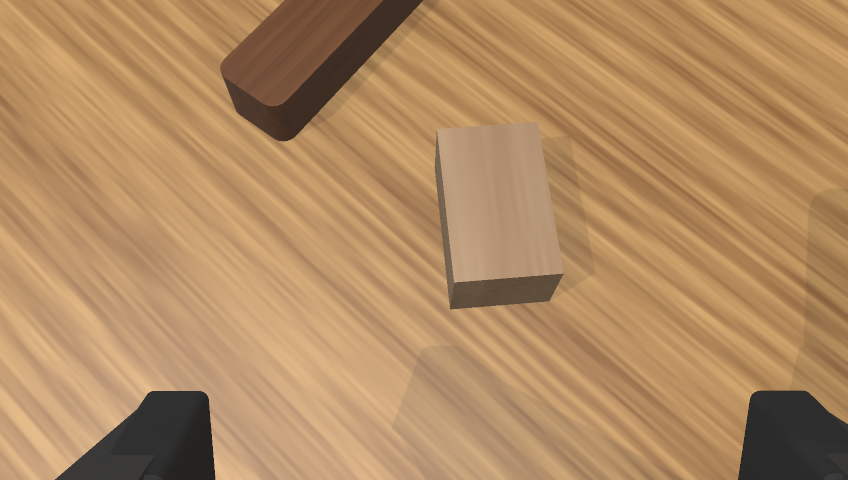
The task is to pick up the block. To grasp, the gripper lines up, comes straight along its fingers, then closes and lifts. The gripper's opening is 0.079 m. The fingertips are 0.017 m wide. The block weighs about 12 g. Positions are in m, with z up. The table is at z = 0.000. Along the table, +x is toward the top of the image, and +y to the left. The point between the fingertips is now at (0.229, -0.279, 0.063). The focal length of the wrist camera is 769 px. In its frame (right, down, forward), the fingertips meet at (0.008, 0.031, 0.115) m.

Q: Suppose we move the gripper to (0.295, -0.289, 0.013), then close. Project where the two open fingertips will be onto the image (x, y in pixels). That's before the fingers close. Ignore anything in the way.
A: (331, 197) and (657, 198)

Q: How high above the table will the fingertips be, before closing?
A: 0.013 m

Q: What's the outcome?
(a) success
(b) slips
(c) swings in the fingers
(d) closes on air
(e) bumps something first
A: a

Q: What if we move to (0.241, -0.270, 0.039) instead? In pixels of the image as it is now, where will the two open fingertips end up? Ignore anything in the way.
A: (198, 405) and (627, 404)

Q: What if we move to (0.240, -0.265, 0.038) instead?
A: (175, 408) and (603, 408)

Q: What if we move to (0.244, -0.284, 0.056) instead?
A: (261, 364) and (740, 364)

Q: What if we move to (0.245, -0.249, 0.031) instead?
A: (102, 388) and (508, 388)

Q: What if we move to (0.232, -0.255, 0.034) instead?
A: (117, 455) and (544, 454)

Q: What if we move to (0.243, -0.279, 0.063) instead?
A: (220, 359) and (724, 359)
